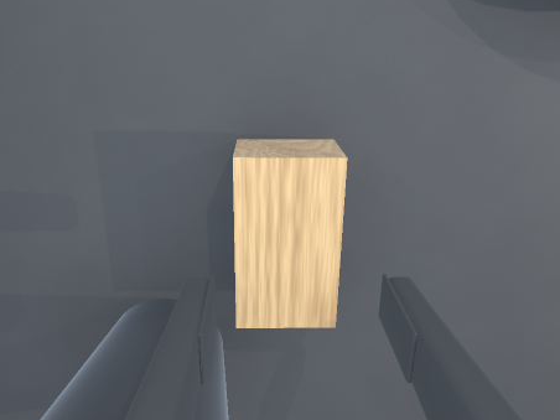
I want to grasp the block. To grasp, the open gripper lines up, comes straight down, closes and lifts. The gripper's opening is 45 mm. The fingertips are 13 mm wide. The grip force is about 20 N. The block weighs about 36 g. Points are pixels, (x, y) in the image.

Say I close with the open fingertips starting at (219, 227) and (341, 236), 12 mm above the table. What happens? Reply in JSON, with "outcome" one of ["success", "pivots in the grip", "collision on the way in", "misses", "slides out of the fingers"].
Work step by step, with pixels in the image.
Way in: clear.
The fingers overlap it by 15 mm from their tips.
Width at the pads: 35 mm
Once gripped, the pads press on it head-on.
Weight: about 36 g
Center of mass: (285, 232), 1 mm horizontally from the middle of where it's gripped
The pads can hold that.
Answer: {"outcome": "success"}
